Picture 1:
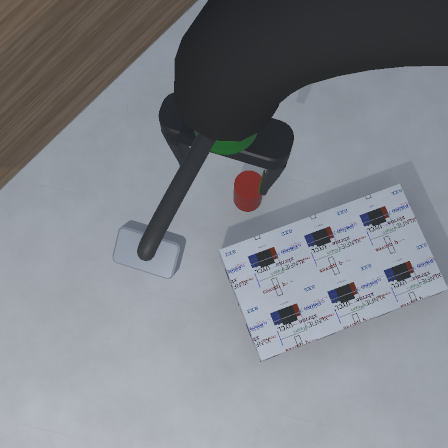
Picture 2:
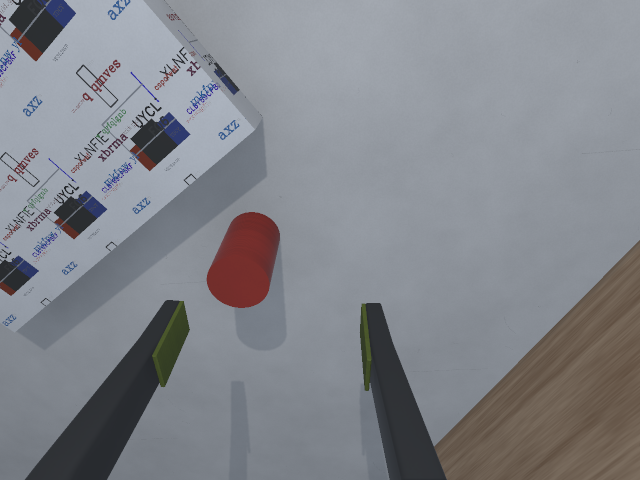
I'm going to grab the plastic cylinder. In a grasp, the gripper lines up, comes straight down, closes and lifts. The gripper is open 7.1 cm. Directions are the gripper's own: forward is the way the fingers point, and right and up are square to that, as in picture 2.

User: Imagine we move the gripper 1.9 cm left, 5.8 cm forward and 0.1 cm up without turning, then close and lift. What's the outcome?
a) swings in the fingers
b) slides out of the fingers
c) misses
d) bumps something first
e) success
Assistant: e

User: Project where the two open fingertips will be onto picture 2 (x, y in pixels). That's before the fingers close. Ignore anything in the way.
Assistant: [185, 242] and [318, 243]

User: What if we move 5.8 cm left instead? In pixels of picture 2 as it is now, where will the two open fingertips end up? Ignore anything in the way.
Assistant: [46, 313] and [217, 315]

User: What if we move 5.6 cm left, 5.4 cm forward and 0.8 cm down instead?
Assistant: [116, 259] and [247, 260]
